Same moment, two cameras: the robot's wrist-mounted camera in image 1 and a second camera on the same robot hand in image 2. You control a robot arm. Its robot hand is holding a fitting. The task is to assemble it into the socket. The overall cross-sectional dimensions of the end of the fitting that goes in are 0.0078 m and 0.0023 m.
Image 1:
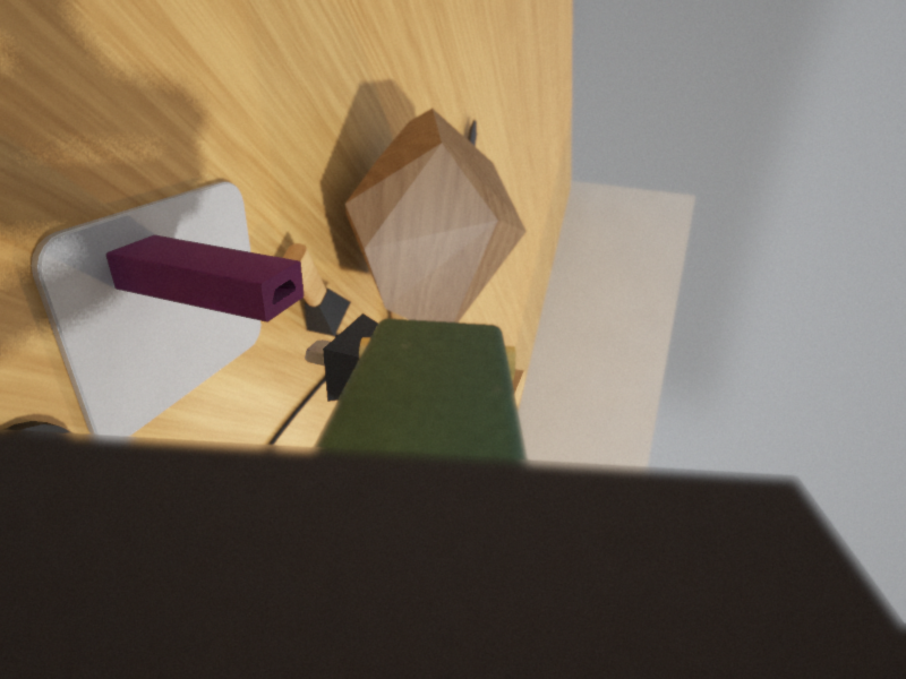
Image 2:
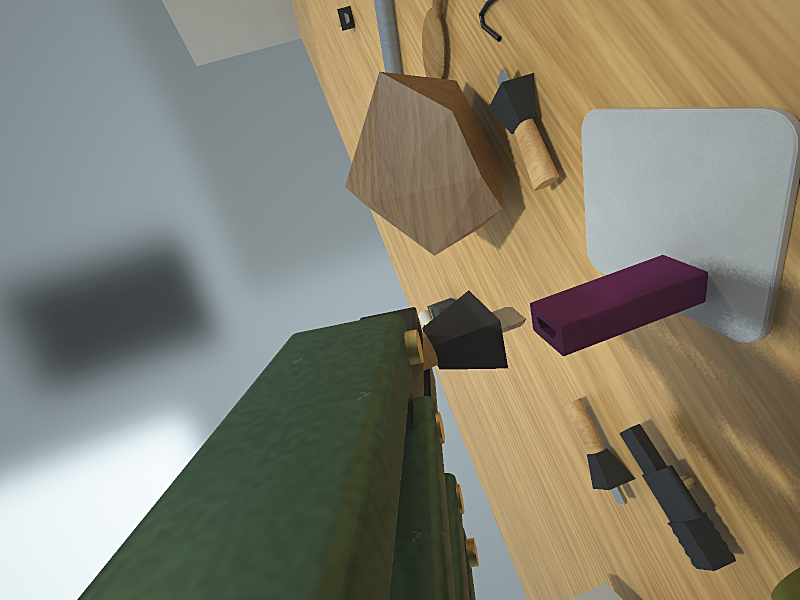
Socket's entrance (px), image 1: [284, 290]
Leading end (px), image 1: [312, 348]
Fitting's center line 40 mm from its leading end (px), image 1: [491, 389]
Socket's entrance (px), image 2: [546, 328]
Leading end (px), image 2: [519, 315]
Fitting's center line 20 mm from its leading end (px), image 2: [439, 345]
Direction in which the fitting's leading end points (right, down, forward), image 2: [0.94, -0.33, 0.11]
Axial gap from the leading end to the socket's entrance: 9 mm
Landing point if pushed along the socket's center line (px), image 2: [553, 303]
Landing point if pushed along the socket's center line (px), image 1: [276, 340]

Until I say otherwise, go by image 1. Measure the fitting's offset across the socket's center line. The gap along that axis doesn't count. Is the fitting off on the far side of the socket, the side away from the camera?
Yes

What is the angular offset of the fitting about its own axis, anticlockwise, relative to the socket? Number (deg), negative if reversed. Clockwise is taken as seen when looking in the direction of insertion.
0

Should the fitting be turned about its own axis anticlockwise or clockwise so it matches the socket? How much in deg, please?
0°
